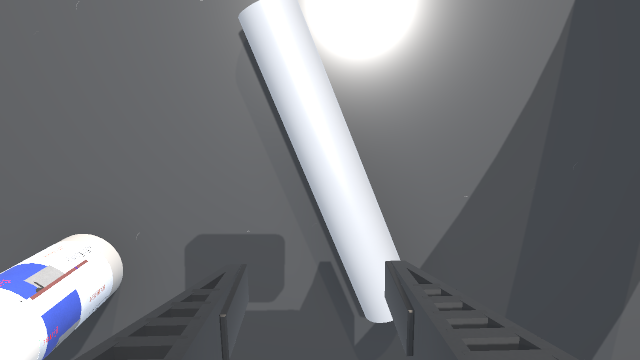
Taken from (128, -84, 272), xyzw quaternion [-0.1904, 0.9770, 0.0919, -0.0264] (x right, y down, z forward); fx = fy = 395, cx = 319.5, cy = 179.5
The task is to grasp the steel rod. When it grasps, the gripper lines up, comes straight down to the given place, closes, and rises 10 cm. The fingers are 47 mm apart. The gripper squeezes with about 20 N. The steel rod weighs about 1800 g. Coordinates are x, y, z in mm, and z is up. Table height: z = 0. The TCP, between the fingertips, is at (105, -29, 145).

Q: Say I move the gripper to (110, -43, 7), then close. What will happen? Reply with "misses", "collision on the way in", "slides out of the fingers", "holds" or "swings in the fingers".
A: collision on the way in

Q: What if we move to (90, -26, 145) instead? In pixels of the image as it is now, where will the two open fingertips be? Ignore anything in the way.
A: (283, 303) and (418, 300)

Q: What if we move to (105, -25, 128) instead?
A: (251, 272) and (371, 269)

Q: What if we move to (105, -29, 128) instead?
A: (255, 262) and (376, 259)

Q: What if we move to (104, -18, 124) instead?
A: (248, 283) and (365, 281)

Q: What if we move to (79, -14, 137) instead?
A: (301, 329) and (425, 326)
